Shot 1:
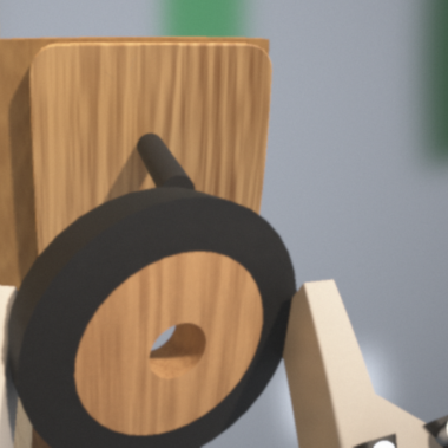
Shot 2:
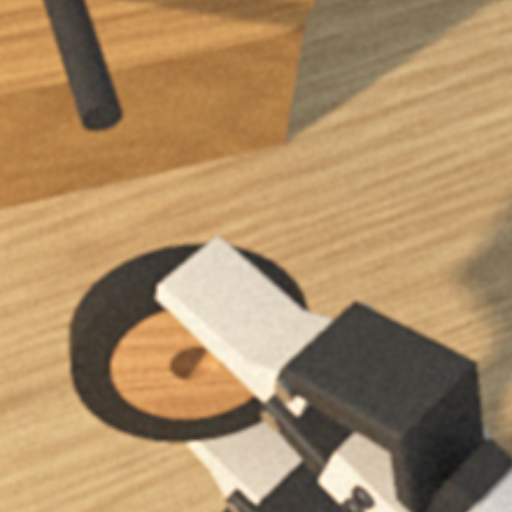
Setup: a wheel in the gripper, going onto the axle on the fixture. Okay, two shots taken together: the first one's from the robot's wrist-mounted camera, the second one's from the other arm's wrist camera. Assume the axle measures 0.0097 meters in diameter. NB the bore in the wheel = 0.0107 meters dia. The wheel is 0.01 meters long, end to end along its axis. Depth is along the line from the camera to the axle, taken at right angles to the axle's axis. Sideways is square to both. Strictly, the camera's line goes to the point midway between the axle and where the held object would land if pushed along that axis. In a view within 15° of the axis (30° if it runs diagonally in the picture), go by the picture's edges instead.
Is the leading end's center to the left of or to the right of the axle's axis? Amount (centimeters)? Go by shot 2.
0.4 cm right

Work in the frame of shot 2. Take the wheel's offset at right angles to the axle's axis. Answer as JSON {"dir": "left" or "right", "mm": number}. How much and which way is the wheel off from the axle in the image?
{"dir": "right", "mm": 4}

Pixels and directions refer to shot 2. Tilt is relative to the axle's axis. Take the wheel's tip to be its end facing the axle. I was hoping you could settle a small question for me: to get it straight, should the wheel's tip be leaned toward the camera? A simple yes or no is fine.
Yes

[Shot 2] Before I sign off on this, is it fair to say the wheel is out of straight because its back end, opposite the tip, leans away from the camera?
No

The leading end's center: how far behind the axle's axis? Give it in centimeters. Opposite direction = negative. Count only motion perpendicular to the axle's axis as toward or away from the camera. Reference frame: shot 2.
1.7

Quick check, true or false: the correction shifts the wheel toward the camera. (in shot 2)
True

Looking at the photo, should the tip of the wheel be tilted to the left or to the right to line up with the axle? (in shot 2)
To the left.

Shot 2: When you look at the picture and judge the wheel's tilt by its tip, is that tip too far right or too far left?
The tip is too far right.

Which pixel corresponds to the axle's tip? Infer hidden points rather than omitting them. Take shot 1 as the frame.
(178, 191)

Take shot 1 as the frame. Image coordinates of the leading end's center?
(150, 326)

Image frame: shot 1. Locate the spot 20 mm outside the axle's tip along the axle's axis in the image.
(197, 224)

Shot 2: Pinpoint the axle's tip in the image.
(102, 118)

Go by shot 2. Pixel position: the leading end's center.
(189, 329)

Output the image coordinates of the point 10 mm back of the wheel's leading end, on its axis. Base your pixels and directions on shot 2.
(194, 363)

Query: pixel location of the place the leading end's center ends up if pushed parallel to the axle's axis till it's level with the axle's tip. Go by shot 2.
(130, 152)

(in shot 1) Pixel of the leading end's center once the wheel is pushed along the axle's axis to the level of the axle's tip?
(120, 215)
